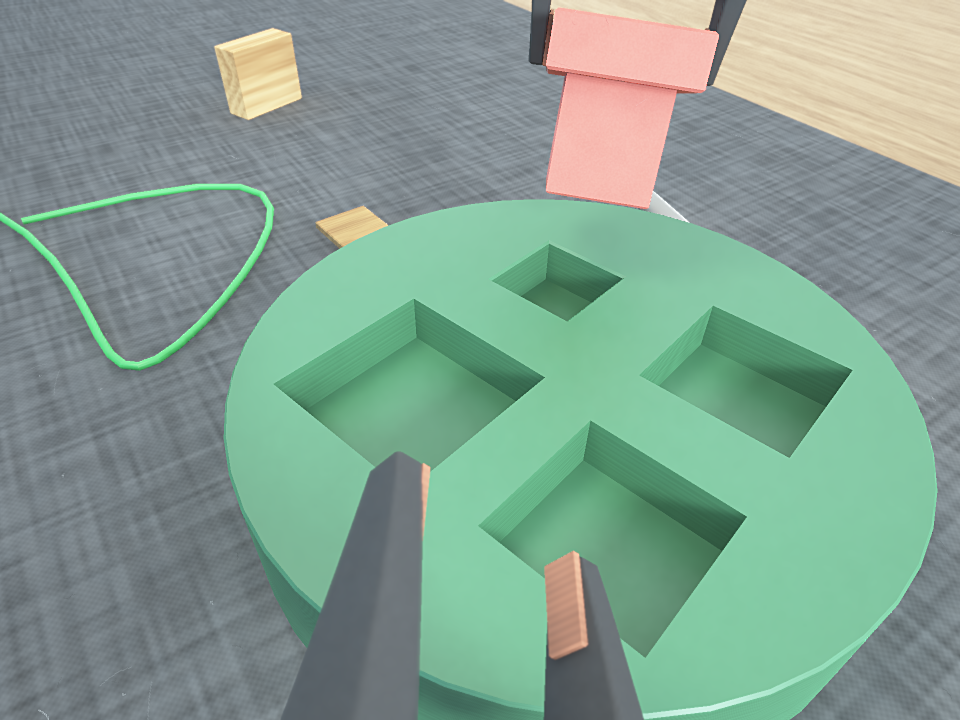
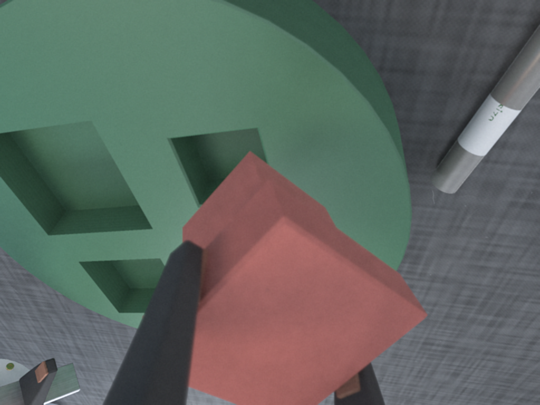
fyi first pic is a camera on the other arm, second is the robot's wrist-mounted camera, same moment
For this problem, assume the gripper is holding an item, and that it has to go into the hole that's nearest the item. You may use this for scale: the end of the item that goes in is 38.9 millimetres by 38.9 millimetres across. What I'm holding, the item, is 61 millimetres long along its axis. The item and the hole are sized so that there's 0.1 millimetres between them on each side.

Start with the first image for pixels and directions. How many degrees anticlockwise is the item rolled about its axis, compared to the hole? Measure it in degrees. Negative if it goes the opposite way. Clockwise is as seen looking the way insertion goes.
+35
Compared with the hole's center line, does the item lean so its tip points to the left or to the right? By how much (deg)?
4 degrees left
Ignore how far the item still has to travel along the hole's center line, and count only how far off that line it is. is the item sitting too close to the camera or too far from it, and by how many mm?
too far from the camera, 16.2 mm
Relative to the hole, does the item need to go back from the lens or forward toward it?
Forward toward the lens, 16.2 mm.
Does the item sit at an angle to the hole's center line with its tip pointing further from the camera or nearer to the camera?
nearer
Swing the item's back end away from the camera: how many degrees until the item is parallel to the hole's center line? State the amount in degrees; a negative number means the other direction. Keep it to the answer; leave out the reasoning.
-21
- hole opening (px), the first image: [557, 277]
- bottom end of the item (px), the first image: [593, 194]
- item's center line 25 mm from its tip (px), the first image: [606, 129]
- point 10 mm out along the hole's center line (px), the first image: [559, 257]
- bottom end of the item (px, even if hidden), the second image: [255, 216]
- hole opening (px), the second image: [225, 171]
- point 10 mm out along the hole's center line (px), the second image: [220, 185]
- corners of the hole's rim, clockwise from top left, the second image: [169, 139], [257, 128], [276, 200], [199, 206]
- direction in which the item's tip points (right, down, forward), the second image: [-0.18, -0.51, 0.84]
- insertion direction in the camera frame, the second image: [0.13, -0.67, 0.73]
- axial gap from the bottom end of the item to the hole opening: 31.0 mm
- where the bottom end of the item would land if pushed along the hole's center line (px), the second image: [266, 167]
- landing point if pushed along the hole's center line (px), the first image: [584, 258]
